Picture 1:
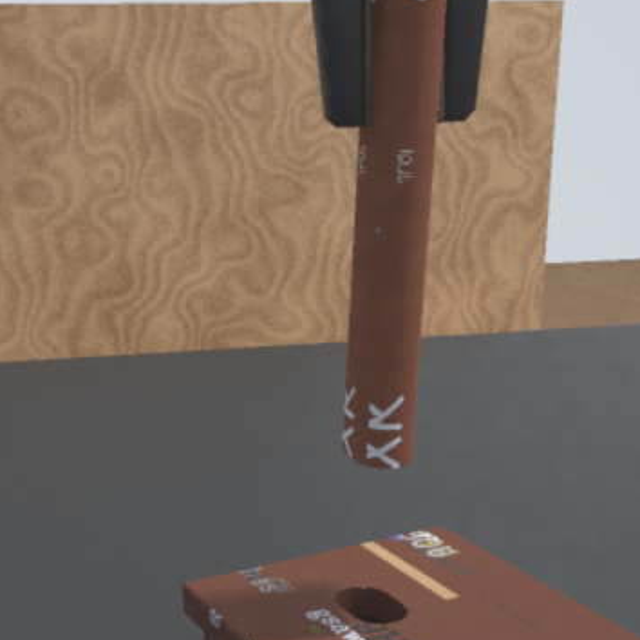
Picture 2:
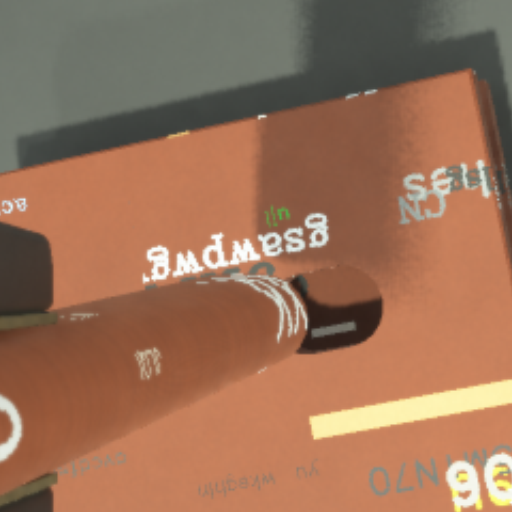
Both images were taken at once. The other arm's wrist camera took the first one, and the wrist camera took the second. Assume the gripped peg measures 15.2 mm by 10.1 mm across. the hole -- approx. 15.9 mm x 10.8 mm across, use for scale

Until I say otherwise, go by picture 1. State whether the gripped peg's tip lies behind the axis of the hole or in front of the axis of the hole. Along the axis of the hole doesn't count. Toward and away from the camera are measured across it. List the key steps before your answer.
Picture 1: tip at x=376, y=454, hole at x=370, y=604
Picture 2: tip at x=241, y=319, hole at x=324, y=310
Let g be the gap along the axis, d the offset away from picture 1's camera, and s the offset to the right in picture 1
s ≈ 0.3 mm
In picture 1 it looks 26.0 mm out along the axis: 0.9 g + 0.44 d = 26.0
In picture 2 it looks 9.2 mm out along the axis: 0.23 g - 0.77 d + 0.59 s = 9.2
Solving: g = 30.2 mm, d = -2.7 mm
=> In front
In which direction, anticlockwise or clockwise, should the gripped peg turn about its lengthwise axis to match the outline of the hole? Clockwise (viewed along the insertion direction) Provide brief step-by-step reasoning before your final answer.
Across its tip, its midline runs from x=349, y=456 to x=403, y=452
Matched to the hole, that would run from x=351, y=457 to x=400, y=450
So it's rolled about 11° clockwise
=> Anticlockwise
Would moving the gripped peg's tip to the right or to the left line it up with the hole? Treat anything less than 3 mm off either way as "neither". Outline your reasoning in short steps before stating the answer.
Tip at x=376, y=454, hole at x=370, y=604
Gap along the axis ≈ 30.4 mm
Pushed straight in, it lands at x=372, y=611
Its miss has a component of 1.7 px to the right
Scale that way ≈ 5.46 px/mm
Offset = 1.7 / 5.46 = 0.3 mm
=> neither
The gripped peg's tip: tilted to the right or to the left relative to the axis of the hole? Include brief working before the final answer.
Tip at x=376, y=454
50 mm back along its center line: x=395, y=157
If it were straight, that would be at x=384, y=157
The difference has a component of 11.3 px to the right
At about 6.31 px/mm, that's 11.3 / 6.31 = 1.8 mm
Its rear end leans asin(1.8 / 50) = 2° that way, so its tip points to the left
=> Left
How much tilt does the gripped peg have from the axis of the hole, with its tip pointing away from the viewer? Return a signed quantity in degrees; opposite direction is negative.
0
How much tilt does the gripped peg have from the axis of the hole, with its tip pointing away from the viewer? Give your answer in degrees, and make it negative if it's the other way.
0
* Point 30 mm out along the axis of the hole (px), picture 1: x=374, y=451
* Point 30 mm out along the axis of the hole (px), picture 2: x=266, y=326
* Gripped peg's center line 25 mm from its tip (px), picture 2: x=166, y=344
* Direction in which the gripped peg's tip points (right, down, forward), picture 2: [0.18, -0.05, 0.98]
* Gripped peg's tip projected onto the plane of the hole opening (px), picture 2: x=304, y=304
